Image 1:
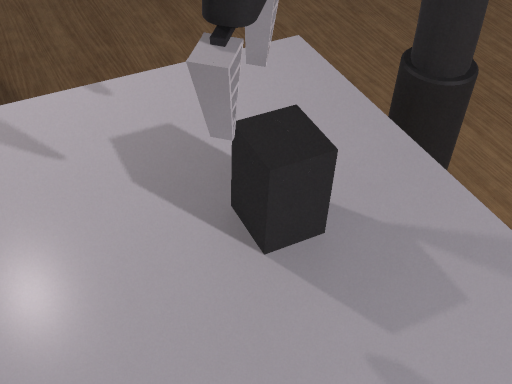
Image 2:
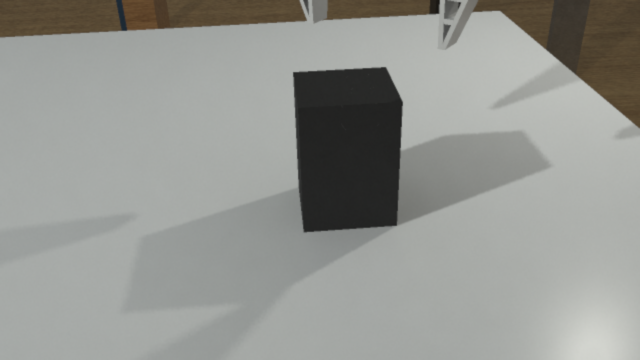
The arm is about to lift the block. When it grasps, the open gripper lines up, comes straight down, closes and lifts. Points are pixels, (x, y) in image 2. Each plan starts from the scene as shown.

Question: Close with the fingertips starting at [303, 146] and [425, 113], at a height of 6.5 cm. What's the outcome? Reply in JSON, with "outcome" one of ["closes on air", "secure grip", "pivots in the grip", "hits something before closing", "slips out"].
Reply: {"outcome": "hits something before closing"}

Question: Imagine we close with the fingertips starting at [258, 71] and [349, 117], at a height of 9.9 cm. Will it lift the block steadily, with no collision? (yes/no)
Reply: no

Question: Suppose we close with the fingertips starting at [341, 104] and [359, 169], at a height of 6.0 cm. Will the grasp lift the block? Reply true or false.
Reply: true

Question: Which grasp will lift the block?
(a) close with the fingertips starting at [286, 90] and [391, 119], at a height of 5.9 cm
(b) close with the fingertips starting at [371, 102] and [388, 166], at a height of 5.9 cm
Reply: (b)

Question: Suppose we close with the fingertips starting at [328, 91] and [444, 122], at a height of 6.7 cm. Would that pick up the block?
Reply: No

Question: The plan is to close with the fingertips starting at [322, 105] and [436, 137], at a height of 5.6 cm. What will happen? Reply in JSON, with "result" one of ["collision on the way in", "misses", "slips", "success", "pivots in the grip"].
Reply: {"result": "slips"}

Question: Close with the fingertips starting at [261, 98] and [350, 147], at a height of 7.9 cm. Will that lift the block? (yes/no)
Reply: no

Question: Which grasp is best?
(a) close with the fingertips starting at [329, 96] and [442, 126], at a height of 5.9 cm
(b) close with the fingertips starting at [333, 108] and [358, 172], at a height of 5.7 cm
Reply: (b)
